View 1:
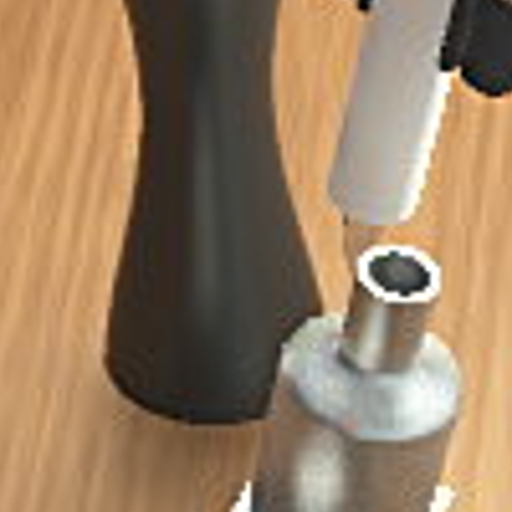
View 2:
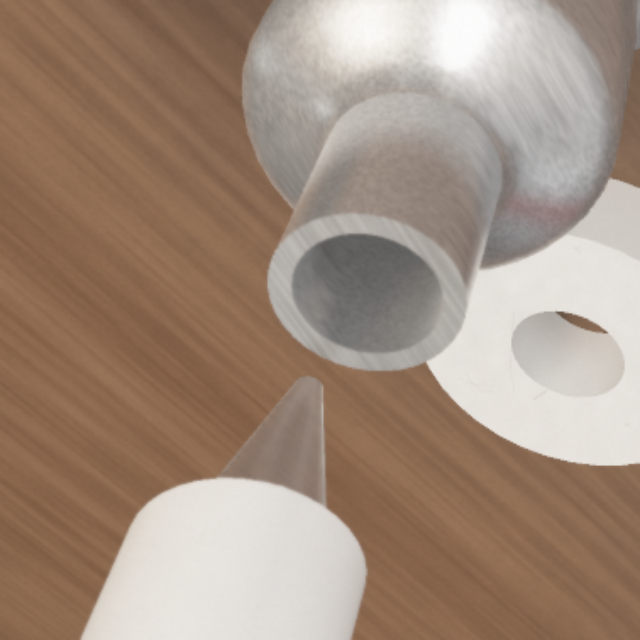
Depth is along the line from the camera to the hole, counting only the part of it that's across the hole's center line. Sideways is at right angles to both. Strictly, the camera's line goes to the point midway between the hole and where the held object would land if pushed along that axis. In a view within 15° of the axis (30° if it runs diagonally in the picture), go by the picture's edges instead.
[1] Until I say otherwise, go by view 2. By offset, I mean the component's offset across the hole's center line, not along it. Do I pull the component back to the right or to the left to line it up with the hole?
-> right
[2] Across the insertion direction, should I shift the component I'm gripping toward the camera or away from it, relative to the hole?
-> I should shift it toward the camera.
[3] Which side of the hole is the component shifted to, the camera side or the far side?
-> The far side, 8.4 mm.
